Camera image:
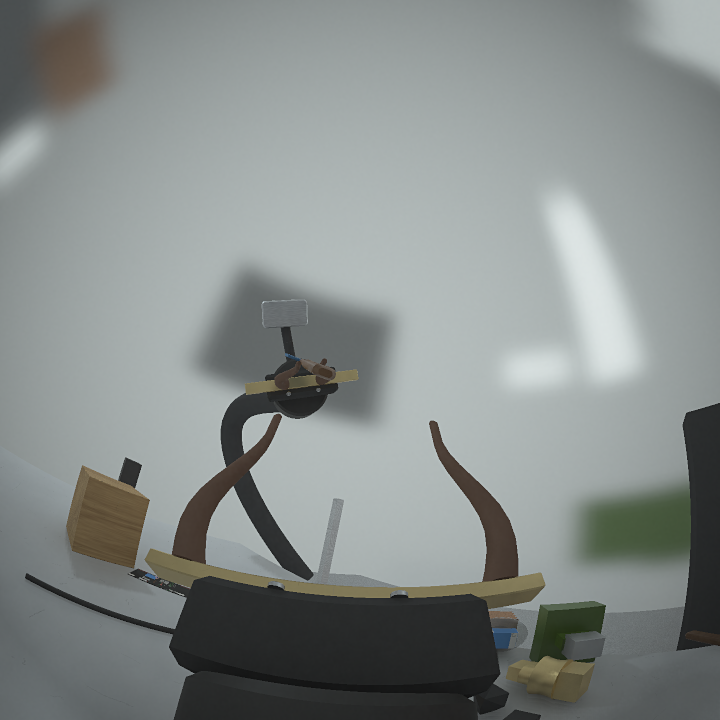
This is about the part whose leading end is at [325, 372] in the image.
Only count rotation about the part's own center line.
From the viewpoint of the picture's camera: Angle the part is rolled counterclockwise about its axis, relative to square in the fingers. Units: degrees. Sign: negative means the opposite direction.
-27

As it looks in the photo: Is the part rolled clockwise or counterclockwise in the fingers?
Clockwise
